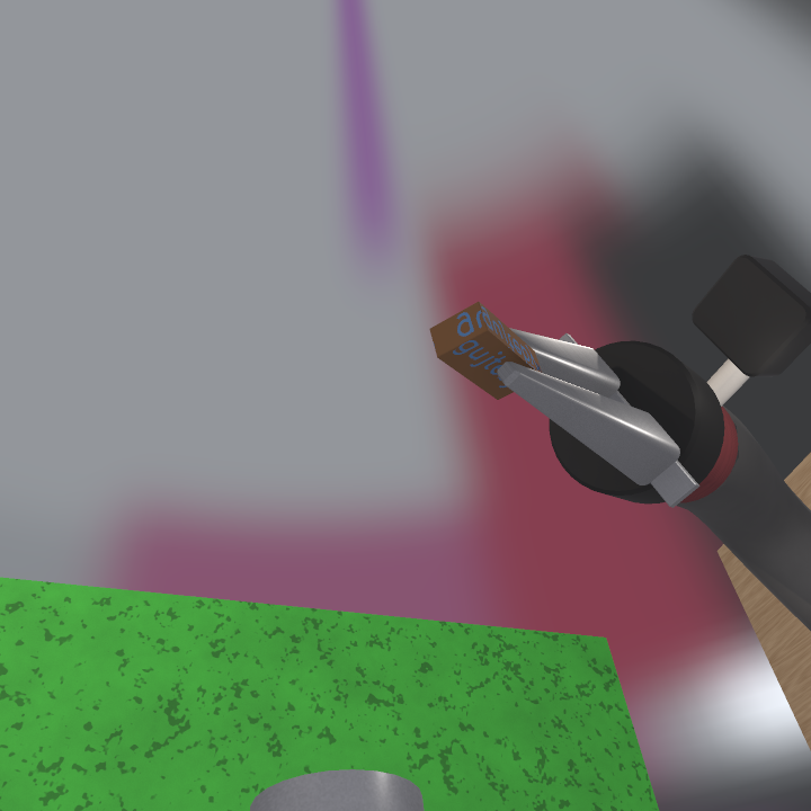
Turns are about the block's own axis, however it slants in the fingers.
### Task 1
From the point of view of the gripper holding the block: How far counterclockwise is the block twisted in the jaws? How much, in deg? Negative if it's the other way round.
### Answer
16.4

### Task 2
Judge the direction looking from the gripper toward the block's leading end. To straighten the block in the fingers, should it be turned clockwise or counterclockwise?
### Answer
clockwise

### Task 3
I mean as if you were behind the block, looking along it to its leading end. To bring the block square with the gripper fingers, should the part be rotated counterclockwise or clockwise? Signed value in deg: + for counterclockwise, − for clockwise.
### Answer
-16.4

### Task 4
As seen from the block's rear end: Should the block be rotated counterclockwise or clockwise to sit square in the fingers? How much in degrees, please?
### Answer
16.4 degrees clockwise
